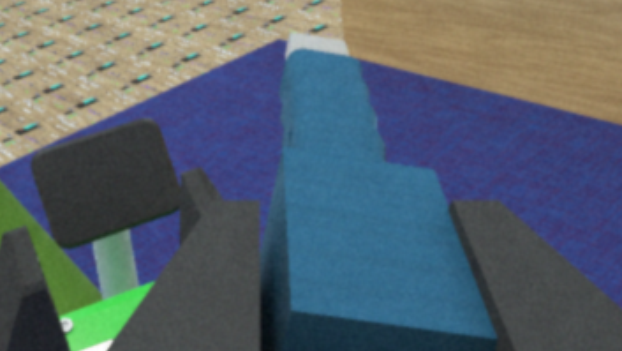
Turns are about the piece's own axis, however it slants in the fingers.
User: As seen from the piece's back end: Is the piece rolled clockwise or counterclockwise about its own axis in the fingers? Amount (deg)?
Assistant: 10° clockwise
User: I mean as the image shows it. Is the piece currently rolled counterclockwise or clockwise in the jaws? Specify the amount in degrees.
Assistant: 10° clockwise
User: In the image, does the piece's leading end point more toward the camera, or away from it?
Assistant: away
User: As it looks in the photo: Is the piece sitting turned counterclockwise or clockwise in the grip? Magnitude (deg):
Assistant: 10° clockwise
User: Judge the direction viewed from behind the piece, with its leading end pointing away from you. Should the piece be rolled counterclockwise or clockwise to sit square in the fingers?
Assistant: counterclockwise
